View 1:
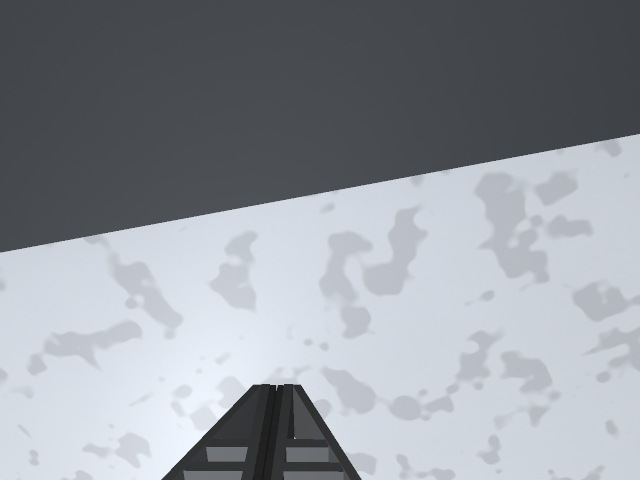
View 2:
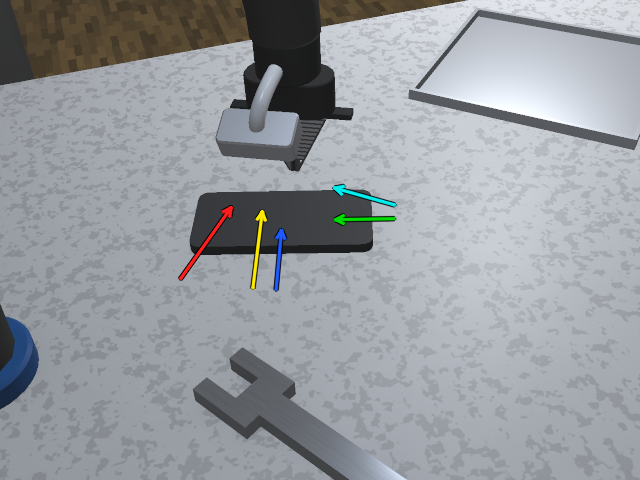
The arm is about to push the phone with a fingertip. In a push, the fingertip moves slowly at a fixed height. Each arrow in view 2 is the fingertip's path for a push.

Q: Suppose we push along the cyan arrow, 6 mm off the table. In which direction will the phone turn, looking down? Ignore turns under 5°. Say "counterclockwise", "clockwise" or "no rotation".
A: counterclockwise
